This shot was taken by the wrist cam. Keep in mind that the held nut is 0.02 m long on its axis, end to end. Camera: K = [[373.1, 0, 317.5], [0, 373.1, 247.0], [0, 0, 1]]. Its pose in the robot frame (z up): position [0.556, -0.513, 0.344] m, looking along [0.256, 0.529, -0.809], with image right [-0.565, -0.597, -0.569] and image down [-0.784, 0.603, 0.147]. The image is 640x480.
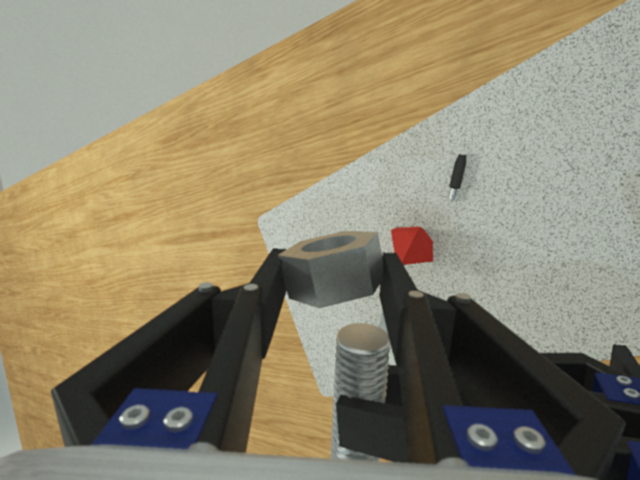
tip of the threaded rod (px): (363, 336)

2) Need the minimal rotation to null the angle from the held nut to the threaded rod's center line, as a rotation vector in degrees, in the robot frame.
[3, 1, -14]
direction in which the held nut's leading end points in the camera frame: [0.21, 0.95, 0.22]
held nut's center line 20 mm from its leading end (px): (328, 244)
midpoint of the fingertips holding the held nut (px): (333, 273)

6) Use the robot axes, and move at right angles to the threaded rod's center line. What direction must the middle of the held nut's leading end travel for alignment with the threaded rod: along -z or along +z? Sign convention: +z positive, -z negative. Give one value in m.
0.0028
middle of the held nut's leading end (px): (337, 287)
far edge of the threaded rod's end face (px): (363, 323)
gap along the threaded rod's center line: 0.0174 m

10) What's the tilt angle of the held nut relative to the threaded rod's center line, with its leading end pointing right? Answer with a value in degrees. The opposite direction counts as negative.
13.6
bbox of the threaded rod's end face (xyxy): [337, 323, 388, 350]
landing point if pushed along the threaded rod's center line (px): (336, 322)
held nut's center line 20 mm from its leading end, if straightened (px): (339, 244)

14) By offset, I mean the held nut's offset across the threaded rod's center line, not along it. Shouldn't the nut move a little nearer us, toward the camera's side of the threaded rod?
Yes

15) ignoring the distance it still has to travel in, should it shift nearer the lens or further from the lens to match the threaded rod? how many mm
nearer the lens, 9.9 mm

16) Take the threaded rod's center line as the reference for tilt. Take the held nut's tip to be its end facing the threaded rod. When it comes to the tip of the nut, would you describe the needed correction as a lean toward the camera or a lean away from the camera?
Away
